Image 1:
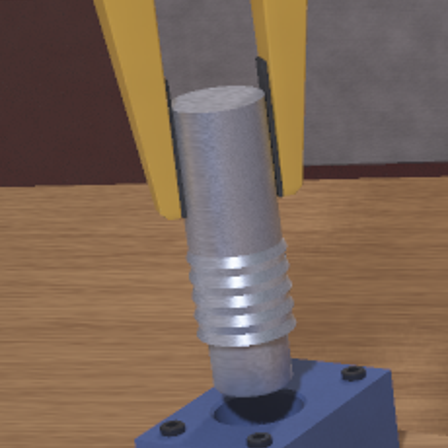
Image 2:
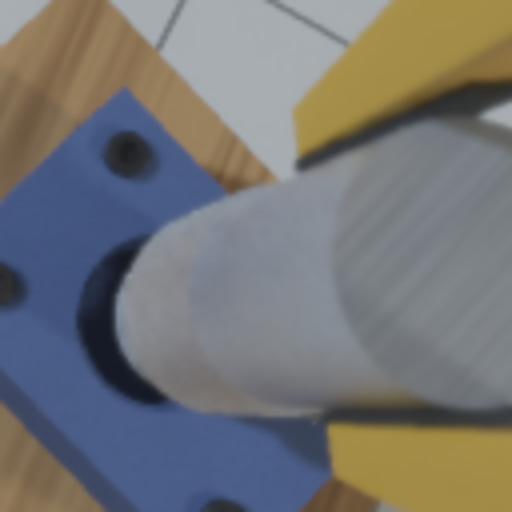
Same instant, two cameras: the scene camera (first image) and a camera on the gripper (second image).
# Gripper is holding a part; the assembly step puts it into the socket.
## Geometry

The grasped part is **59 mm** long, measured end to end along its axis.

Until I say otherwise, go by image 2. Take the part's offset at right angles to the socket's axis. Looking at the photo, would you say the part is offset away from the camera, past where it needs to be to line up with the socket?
Yes
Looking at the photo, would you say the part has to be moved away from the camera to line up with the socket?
No
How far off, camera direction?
1 mm too far from the camera.
